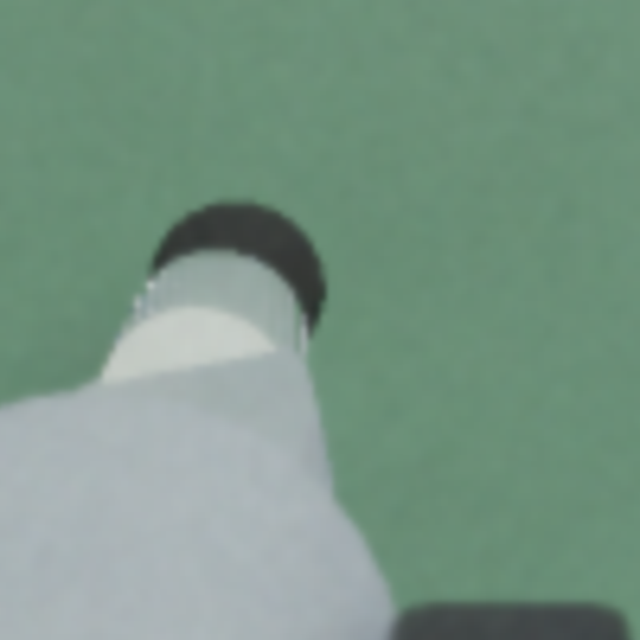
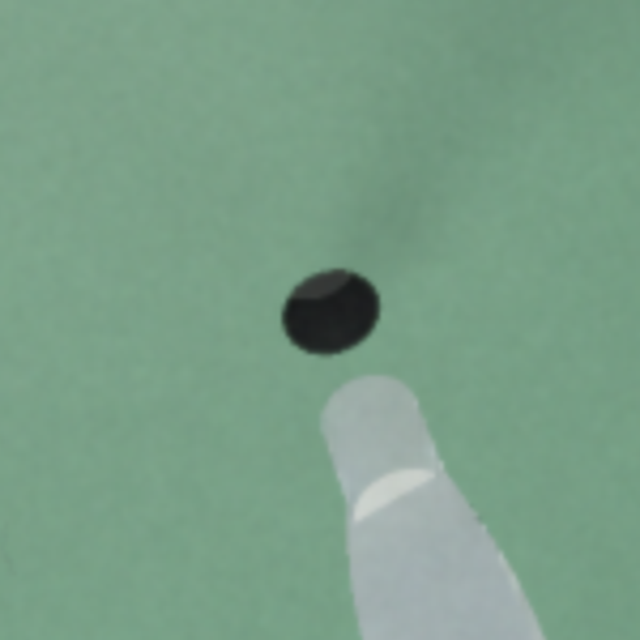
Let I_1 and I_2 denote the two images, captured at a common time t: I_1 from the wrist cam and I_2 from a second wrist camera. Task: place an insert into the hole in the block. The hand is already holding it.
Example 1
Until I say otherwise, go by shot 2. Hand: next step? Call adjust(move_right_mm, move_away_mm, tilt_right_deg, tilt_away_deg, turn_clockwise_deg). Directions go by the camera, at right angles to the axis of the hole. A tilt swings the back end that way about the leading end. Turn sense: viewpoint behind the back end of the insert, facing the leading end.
adjust(0.0, -0.4, 0, 0, 0)
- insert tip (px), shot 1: (217, 338)
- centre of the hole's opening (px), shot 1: (236, 288)
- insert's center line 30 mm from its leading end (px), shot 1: (135, 591)
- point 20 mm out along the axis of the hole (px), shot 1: (194, 417)
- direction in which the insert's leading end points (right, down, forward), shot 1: [0.12, -0.15, 0.98]
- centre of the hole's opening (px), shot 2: (331, 313)
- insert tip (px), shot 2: (368, 414)
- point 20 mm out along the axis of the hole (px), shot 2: (404, 508)
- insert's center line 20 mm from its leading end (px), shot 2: (448, 630)
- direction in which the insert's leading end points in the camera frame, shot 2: [-0.24, -0.70, 0.67]
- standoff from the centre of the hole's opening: 0.0103 m
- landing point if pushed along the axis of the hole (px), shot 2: (332, 318)
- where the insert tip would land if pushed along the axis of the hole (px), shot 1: (237, 277)
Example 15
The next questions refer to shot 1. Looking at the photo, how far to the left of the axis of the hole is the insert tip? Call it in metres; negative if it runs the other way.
0.0000
